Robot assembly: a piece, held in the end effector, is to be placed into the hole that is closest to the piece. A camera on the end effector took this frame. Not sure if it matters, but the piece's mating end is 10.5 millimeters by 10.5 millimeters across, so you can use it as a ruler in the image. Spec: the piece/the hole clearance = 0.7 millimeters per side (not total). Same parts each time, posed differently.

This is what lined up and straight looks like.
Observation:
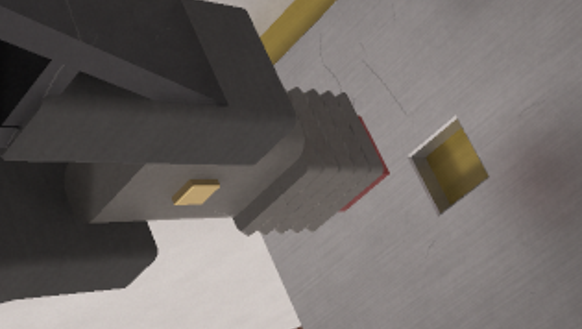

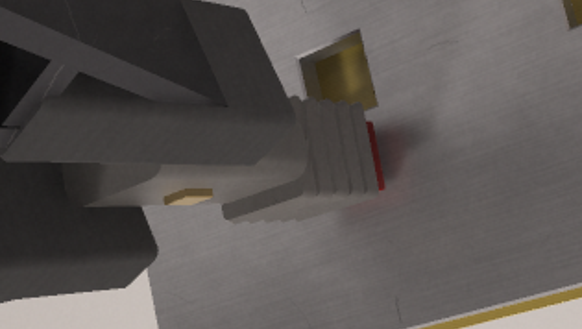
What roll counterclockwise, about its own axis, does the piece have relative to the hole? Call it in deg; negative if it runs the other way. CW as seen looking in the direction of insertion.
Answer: -3
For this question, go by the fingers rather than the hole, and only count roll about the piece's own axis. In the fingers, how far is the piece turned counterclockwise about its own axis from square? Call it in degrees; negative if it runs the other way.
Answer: -19
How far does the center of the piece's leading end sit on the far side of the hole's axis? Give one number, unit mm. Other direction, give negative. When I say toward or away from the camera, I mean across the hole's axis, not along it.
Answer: -6.8
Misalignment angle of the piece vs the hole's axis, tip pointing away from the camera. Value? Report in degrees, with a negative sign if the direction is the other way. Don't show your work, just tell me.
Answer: -8
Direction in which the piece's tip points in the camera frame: [0.60, -0.02, 0.80]

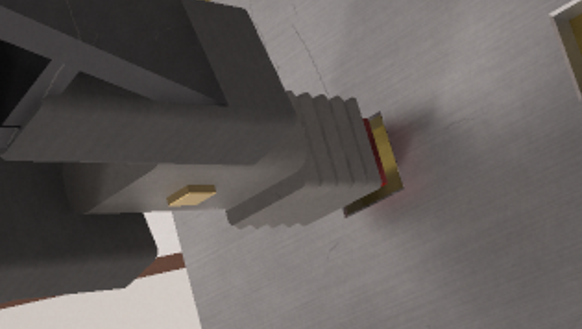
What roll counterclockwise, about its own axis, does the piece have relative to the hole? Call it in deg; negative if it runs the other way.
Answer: 0
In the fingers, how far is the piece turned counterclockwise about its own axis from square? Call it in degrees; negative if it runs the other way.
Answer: -11
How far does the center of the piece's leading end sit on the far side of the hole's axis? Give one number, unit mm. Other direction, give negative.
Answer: -0.4
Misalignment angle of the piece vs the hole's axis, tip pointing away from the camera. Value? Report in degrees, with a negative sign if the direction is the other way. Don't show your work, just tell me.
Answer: 0
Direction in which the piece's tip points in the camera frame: [0.60, -0.02, 0.80]
